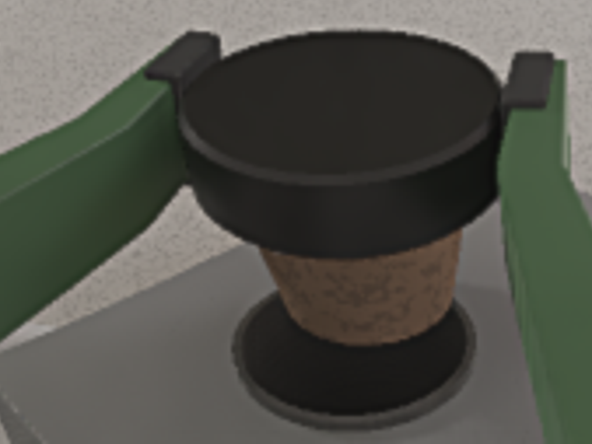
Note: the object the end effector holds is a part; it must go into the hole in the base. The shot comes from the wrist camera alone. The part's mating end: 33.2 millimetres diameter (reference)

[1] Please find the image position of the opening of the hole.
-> (353,340)

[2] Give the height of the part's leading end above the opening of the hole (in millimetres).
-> 2 mm

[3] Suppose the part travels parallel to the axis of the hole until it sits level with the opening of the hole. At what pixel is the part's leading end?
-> (370,302)

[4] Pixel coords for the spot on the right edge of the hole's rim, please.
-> (465,326)

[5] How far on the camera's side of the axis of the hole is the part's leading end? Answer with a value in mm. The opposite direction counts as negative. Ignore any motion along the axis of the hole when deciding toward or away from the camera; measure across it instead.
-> -9

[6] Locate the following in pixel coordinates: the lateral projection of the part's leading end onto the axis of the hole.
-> (350,329)

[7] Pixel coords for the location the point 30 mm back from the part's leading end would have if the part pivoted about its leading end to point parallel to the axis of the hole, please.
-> (344,133)

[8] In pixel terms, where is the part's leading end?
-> (368,291)

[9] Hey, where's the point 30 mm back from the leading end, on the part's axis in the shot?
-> (345,134)
